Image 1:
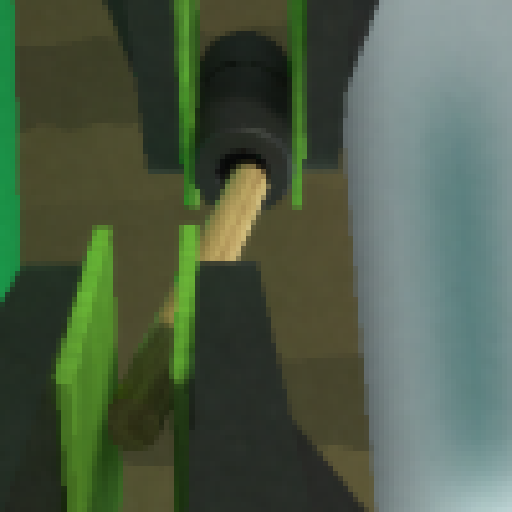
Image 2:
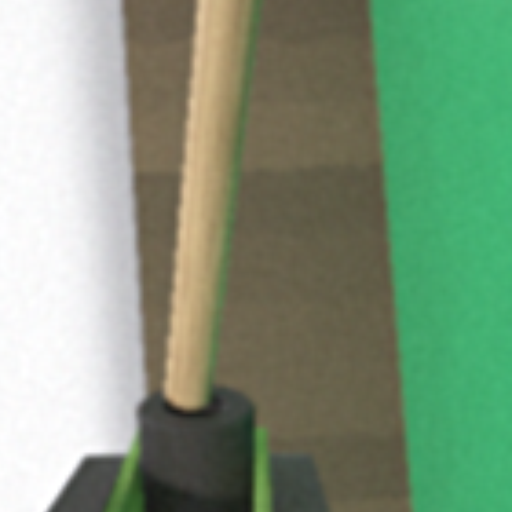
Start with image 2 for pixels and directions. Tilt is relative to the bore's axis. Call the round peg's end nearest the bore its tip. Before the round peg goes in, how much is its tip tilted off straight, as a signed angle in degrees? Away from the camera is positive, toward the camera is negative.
+16°
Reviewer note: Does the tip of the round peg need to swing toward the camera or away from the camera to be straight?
The tip needs to swing 16° toward the camera.
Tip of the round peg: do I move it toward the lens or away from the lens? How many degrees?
Toward the lens, 16°
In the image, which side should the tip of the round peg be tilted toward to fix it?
Right
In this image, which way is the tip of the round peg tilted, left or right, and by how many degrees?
Left, 7 degrees
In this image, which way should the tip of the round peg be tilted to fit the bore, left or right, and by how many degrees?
Right, 7 degrees
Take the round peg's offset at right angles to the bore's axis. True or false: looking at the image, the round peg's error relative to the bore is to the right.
False
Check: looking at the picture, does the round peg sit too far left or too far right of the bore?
Too far left
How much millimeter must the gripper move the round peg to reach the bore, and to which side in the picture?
1 mm to the right
